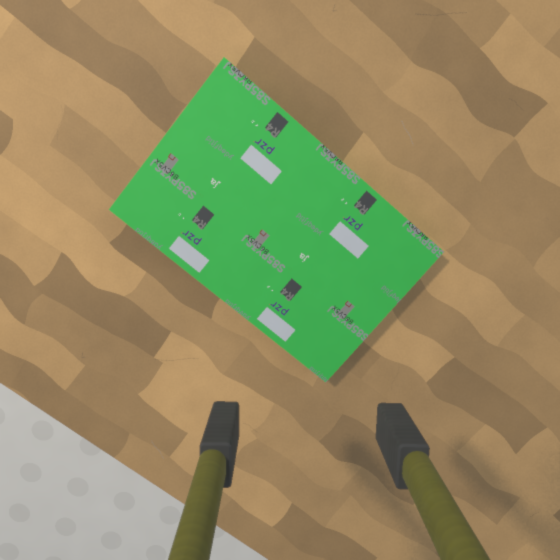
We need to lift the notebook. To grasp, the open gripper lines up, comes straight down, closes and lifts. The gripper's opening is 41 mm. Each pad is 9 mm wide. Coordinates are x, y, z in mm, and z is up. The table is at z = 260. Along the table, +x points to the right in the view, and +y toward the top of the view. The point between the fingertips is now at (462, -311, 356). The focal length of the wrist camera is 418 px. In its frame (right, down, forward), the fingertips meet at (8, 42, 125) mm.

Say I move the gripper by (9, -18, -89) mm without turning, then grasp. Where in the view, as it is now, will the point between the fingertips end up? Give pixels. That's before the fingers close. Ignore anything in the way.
(312, 364)

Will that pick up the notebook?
No.

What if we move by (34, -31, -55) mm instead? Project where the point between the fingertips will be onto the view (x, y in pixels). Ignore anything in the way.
(374, 421)

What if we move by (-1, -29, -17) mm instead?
(300, 472)

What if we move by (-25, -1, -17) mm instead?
(231, 398)

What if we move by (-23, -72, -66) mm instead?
(249, 489)
